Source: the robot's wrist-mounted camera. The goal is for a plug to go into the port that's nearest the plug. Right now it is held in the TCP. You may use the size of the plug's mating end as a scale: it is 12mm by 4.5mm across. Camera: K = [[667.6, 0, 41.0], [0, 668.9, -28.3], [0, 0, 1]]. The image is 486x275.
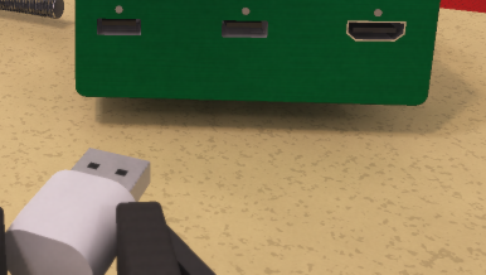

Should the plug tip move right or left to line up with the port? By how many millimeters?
0.2 mm right
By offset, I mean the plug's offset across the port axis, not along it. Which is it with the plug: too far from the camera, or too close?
Too far from the camera, 3.0 mm.
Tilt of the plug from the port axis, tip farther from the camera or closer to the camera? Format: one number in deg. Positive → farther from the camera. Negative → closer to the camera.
-1.2
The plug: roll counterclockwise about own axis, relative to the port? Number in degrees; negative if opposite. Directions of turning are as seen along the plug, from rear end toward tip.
+1.1
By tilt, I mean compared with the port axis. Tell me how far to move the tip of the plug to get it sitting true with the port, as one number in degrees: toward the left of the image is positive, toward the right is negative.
21.9°
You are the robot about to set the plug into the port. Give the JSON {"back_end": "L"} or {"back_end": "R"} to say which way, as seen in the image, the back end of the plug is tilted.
{"back_end": "L"}
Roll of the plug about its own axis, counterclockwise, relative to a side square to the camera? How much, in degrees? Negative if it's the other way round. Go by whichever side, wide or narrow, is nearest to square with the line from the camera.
+31.8
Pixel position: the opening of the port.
(118, 27)
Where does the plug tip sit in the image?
(119, 164)
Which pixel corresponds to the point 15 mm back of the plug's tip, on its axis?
(85, 209)
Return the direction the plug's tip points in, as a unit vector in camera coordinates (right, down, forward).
[0.47, -0.25, 0.85]
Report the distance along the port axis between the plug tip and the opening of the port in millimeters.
69.3 mm
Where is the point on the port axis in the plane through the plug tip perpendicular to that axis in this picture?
(120, 149)
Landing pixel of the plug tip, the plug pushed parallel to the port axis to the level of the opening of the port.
(118, 37)
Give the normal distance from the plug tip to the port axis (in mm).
3.0
